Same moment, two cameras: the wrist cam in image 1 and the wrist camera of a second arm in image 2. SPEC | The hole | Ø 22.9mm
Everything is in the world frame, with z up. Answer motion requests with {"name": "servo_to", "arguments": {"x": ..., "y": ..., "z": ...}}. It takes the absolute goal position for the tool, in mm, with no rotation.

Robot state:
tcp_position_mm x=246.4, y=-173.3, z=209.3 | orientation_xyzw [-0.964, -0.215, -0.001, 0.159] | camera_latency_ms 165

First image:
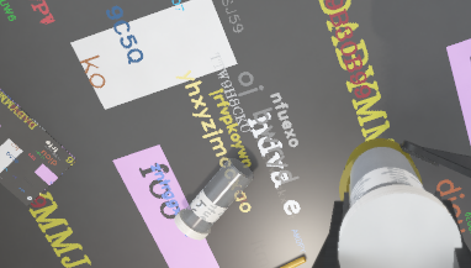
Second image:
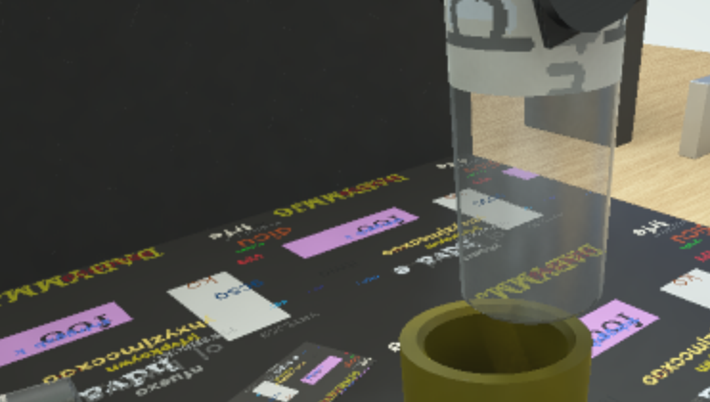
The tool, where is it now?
x=246.4, y=-173.3, z=209.3
